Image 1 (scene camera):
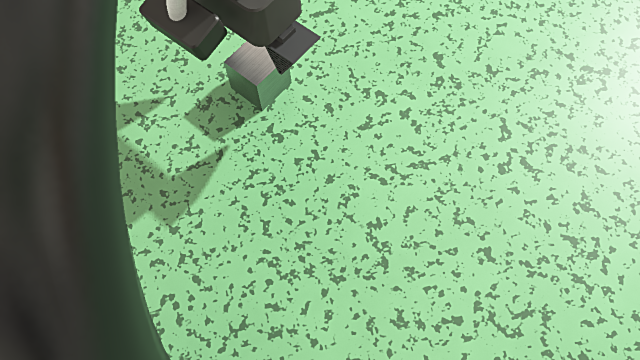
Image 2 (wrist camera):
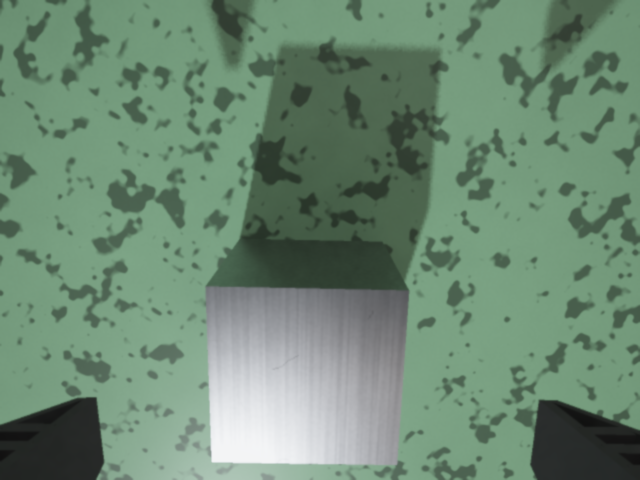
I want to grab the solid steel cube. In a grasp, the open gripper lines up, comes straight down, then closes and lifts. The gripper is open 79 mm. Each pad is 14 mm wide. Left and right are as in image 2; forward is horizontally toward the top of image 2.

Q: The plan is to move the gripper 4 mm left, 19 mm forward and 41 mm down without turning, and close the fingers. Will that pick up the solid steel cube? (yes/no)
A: yes
